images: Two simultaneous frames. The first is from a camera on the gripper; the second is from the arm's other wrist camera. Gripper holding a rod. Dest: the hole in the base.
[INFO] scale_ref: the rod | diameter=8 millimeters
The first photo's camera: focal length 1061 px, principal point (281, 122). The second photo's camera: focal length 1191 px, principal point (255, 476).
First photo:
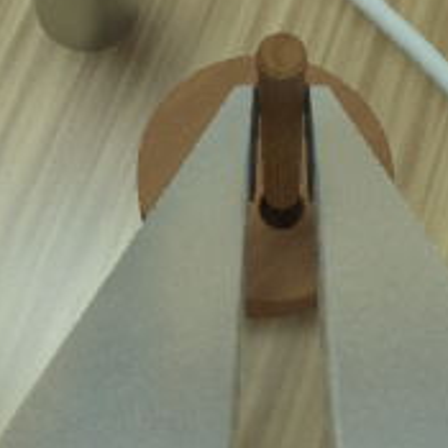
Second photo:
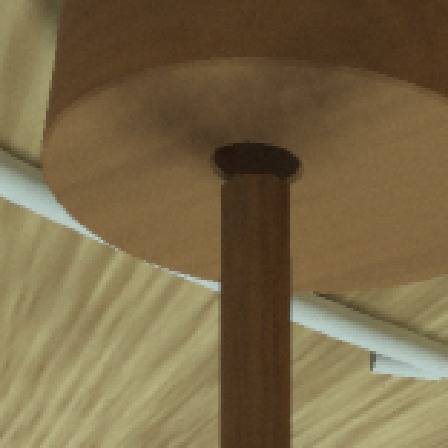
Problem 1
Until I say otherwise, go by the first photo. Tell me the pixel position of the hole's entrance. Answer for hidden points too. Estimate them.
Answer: (281, 207)
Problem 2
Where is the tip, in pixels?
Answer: (281, 192)
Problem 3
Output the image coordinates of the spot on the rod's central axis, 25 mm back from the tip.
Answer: (281, 156)
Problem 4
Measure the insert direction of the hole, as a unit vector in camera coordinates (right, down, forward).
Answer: [-0.09, 0.34, 0.94]
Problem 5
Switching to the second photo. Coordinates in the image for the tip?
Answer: (255, 183)
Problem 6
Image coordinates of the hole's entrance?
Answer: (256, 166)
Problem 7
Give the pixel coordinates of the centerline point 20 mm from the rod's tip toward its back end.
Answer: (255, 346)
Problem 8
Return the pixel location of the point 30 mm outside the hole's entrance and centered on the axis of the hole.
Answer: (232, 419)
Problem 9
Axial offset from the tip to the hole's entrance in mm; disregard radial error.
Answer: 0.4 mm
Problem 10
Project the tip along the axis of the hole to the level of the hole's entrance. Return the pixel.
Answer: (255, 179)
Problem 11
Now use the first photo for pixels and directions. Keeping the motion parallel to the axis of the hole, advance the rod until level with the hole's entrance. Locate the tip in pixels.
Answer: (281, 193)
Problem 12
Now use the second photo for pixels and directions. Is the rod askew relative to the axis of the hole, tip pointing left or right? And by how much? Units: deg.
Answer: 5 degrees left
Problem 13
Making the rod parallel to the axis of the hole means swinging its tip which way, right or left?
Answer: Right
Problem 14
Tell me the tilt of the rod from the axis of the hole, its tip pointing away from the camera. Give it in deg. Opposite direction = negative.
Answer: 0
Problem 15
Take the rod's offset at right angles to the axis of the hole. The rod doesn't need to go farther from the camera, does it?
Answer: No, it doesn't.
